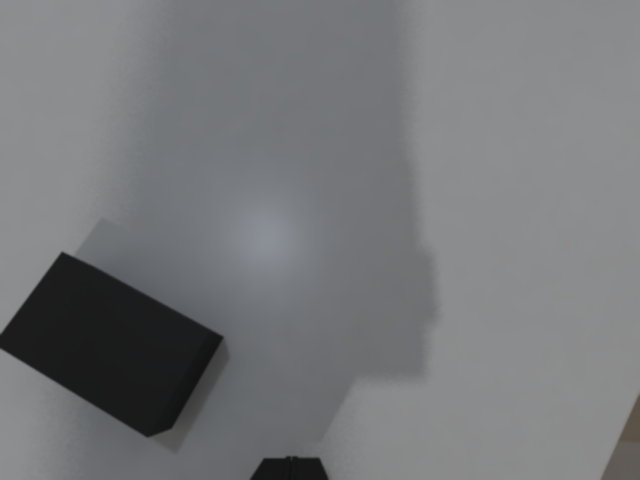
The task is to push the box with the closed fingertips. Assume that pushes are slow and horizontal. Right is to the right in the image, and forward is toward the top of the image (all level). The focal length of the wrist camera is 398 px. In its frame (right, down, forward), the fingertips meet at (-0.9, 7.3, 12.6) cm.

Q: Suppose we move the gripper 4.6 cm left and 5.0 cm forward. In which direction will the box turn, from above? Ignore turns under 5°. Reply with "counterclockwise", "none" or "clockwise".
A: counterclockwise
